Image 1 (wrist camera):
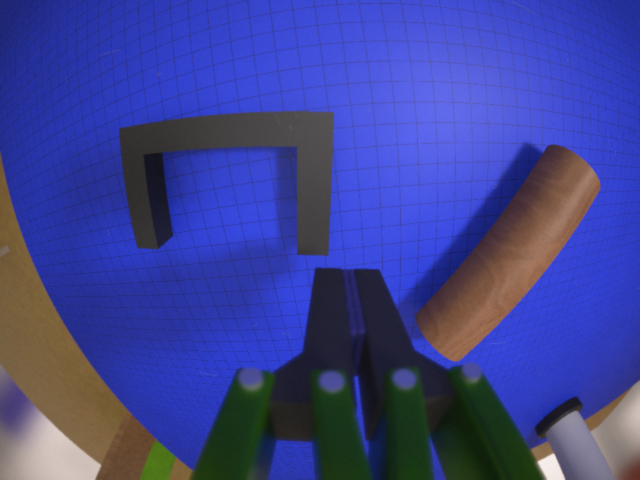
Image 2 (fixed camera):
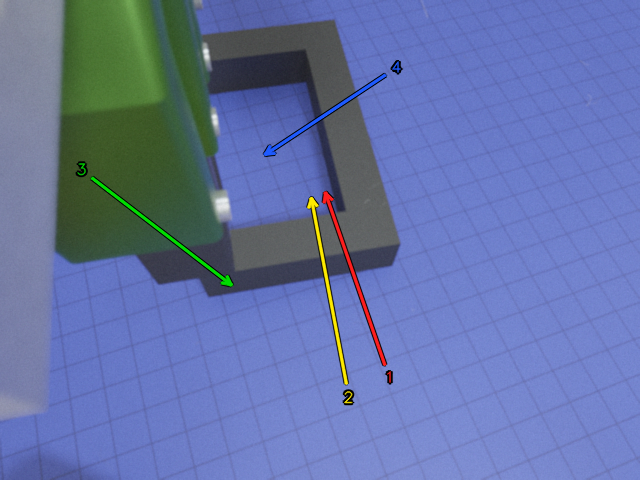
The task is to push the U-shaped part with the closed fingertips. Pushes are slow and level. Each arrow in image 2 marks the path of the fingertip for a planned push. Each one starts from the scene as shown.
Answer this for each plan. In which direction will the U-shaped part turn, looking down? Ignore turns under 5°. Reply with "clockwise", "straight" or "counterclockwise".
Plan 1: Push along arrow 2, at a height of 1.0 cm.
straight
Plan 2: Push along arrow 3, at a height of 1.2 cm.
counterclockwise
